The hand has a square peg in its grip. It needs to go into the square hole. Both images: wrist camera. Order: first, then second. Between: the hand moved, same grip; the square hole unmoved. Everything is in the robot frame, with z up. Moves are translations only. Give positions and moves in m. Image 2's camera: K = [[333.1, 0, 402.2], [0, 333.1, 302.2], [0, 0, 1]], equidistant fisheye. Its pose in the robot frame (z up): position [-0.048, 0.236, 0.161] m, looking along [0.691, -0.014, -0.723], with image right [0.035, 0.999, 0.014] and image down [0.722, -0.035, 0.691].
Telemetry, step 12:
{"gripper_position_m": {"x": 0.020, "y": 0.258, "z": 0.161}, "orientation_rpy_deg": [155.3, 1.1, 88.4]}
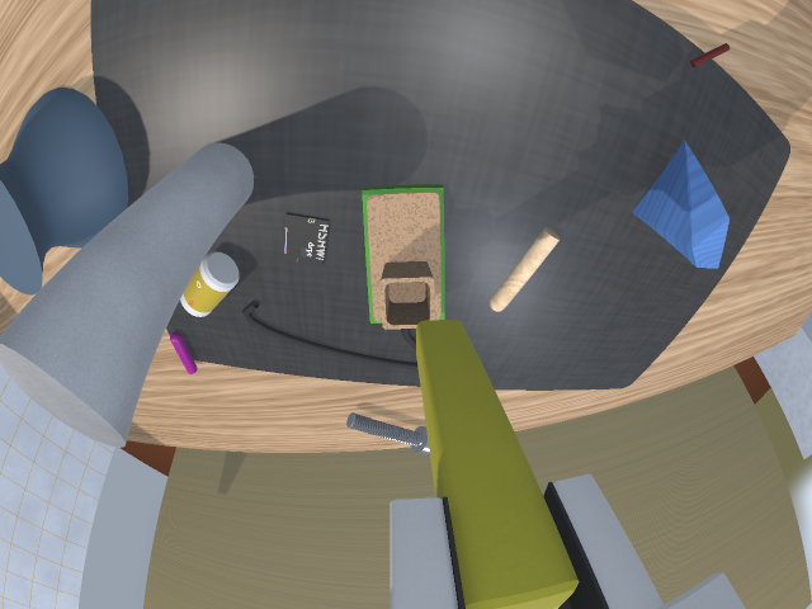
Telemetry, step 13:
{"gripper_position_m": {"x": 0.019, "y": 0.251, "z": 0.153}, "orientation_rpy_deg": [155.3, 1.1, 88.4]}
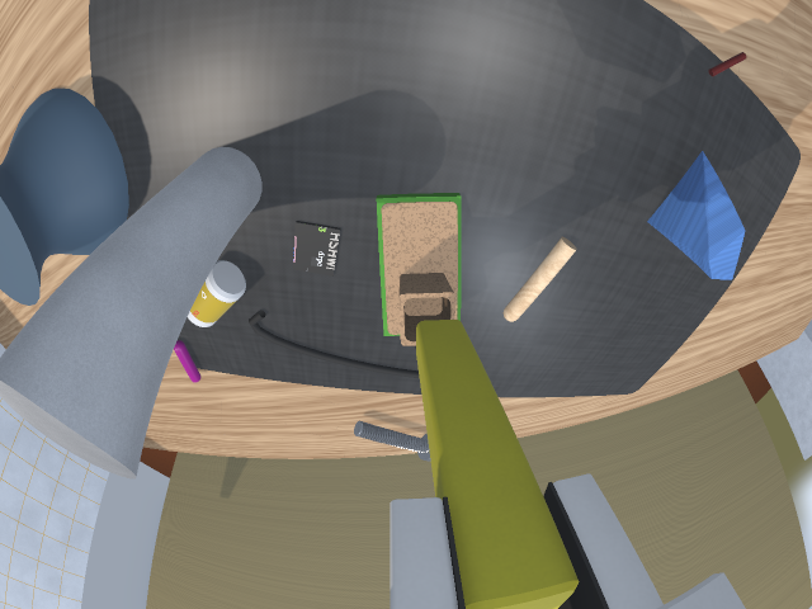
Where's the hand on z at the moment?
0.153 m
